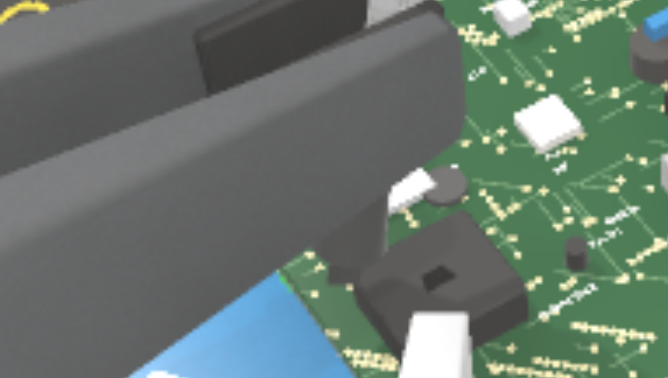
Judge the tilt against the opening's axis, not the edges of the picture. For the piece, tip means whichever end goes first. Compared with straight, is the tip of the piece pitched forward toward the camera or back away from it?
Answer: The tip is pitched forward toward the camera.
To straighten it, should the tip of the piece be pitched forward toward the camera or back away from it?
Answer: The tip should be pitched back away from the camera.
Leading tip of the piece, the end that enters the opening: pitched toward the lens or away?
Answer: Toward the lens
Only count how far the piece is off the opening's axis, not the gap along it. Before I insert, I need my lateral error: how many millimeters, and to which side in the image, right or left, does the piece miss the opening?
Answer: 12.0 mm, left
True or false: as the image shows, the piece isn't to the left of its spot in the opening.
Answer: False
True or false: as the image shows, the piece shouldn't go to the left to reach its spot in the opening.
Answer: True
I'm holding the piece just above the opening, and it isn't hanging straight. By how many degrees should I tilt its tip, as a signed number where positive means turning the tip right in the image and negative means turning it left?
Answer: 18°
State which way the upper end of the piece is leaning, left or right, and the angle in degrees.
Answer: Right, 18 degrees
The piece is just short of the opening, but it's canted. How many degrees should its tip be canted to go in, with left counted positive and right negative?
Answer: -18°
